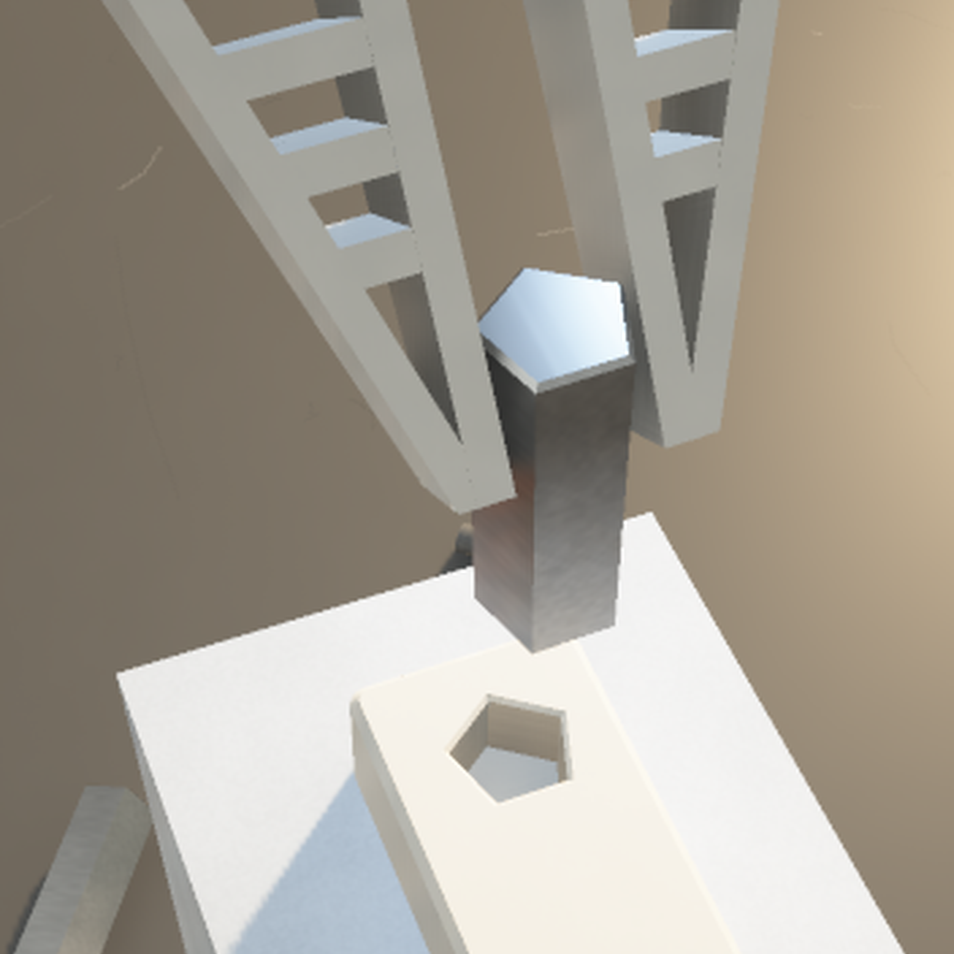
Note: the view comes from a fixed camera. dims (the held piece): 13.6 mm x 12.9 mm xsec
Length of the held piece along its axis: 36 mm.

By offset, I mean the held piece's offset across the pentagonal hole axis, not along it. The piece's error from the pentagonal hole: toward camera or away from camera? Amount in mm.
Toward camera, 6 mm.
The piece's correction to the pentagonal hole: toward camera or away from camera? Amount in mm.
Away from camera, 6 mm.
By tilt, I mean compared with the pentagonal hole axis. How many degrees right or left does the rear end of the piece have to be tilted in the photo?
2° right.
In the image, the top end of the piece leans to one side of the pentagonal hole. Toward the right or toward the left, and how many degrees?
Toward the left, 2°
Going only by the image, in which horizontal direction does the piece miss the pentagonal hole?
Rightward
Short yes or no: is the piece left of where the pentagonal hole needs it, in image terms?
No
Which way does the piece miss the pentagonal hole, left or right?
right
